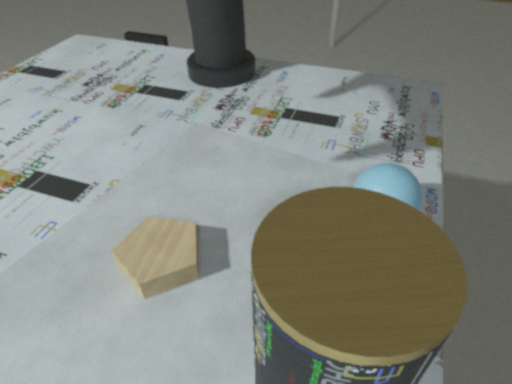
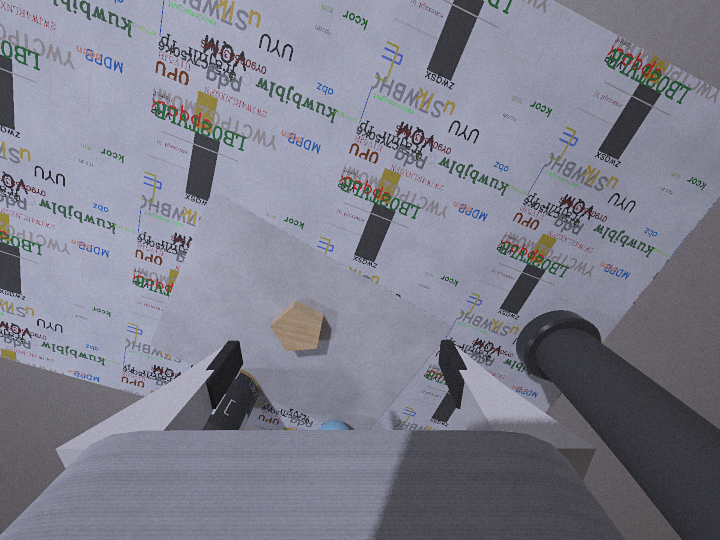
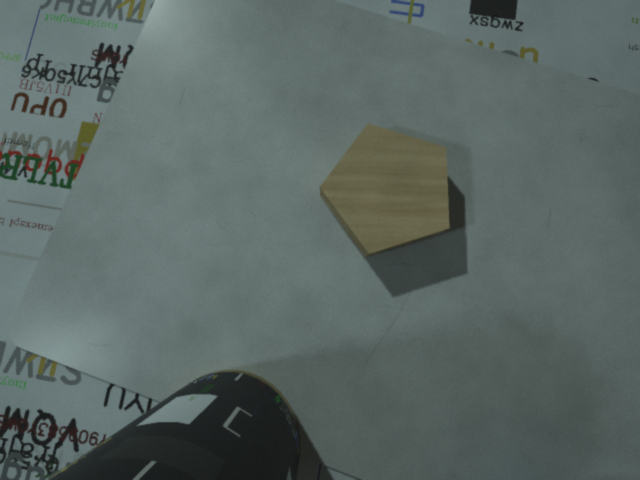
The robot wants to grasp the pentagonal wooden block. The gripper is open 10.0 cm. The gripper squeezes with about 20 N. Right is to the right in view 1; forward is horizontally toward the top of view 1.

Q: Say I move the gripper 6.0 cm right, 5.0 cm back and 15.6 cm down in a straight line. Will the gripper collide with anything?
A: No
